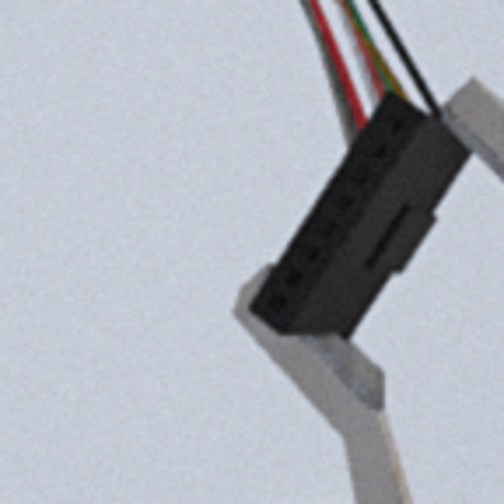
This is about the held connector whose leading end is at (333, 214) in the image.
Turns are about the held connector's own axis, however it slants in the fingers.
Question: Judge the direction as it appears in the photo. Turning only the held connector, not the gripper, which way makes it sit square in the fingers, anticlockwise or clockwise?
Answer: clockwise

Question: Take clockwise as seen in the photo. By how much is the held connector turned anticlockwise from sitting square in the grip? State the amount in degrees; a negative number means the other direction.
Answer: 16

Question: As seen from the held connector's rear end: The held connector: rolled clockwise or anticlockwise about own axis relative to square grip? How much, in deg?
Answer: clockwise, 16°
